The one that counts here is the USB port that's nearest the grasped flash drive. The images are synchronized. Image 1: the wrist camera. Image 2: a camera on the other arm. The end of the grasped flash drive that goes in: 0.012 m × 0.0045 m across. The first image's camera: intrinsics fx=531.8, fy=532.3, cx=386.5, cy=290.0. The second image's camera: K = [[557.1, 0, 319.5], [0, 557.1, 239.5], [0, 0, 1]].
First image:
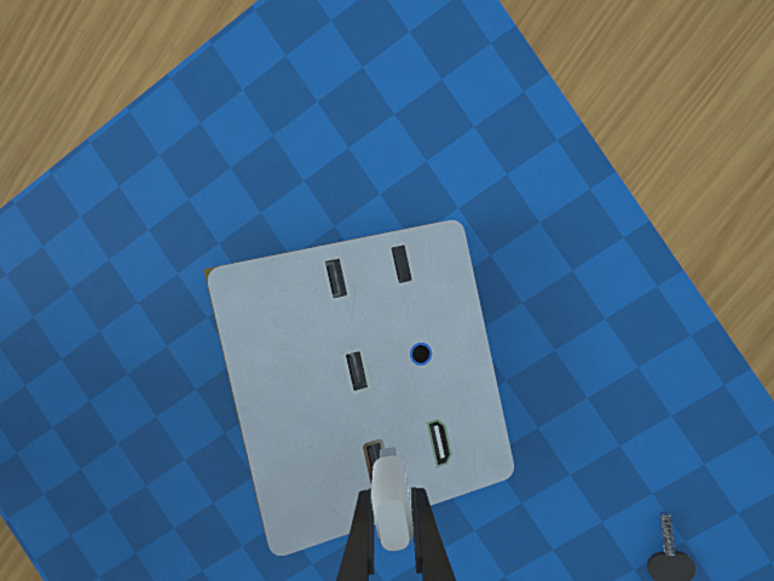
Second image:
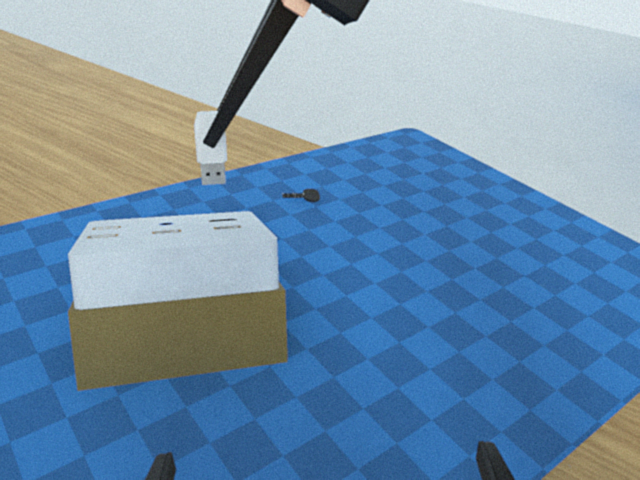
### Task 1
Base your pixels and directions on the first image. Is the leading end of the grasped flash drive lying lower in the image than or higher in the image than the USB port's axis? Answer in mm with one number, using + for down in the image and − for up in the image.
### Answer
-5.5
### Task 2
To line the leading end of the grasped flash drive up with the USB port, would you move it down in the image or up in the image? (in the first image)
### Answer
down
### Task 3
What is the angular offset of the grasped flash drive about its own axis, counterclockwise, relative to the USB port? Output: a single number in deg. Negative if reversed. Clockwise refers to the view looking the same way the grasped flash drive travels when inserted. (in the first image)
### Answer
-3
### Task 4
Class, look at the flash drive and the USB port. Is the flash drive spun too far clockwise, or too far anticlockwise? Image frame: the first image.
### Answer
clockwise
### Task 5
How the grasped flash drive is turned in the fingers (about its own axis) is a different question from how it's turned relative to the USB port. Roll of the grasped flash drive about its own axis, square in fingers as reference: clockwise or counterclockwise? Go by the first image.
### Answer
counterclockwise
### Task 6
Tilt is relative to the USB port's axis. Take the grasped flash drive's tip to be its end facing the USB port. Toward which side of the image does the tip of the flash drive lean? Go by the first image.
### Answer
Right
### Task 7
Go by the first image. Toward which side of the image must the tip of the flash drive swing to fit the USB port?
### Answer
Left
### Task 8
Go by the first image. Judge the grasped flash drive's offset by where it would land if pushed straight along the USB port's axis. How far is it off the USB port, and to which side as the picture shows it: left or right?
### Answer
1.7 mm to the left
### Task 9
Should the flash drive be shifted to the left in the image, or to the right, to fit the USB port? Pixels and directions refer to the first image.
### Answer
It should be shifted to the right.
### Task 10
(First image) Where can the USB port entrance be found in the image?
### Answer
(376, 462)
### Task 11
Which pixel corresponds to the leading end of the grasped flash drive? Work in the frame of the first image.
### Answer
(391, 468)
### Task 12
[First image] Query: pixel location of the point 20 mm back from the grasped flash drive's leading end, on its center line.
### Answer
(391, 495)
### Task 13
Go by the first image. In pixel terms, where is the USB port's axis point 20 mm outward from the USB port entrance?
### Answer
(392, 482)
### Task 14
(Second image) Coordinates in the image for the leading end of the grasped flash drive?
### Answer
(213, 182)
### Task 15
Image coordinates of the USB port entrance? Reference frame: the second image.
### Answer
(227, 227)
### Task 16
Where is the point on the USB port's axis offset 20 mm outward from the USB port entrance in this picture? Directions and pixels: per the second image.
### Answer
(225, 190)
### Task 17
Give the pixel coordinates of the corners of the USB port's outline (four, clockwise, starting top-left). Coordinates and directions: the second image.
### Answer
(215, 227), (238, 225), (239, 227), (216, 229)
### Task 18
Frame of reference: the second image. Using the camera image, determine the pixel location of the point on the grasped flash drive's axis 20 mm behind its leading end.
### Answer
(211, 145)
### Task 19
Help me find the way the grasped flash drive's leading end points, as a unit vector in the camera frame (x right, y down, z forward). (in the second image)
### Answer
[-0.02, 0.89, 0.45]
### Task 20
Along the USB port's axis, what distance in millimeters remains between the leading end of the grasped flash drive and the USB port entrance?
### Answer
24.1 mm
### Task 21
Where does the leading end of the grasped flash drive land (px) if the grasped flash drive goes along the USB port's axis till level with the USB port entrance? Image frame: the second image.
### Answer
(216, 228)
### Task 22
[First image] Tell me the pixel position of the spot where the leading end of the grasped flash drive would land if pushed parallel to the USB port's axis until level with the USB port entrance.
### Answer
(372, 445)
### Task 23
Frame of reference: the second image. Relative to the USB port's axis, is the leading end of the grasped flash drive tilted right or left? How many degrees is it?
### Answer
1 degree right
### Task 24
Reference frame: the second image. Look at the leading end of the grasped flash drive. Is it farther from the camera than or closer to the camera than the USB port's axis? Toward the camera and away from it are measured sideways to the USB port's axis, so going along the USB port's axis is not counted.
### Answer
closer
